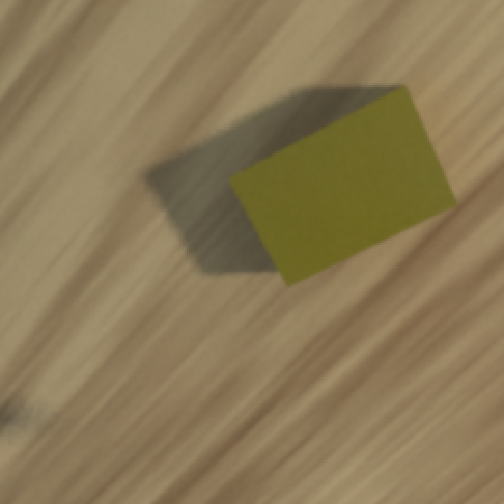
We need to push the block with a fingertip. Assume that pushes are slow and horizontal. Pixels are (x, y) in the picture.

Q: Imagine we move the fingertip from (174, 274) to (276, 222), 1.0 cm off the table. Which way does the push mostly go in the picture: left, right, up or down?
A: right

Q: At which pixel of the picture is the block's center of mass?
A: (345, 186)

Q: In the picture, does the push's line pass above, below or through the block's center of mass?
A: Through it

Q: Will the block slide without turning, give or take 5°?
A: Yes.
